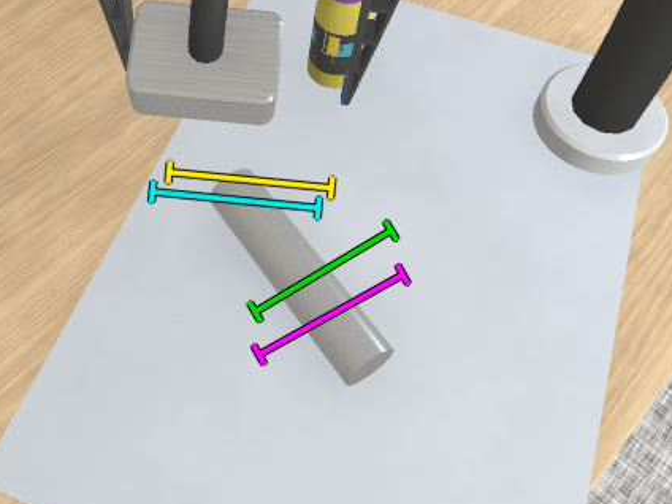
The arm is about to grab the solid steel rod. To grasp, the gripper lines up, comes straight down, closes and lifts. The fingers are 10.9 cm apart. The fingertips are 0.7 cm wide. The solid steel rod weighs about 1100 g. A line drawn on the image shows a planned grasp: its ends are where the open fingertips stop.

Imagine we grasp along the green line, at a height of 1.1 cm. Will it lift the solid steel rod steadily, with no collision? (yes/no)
yes
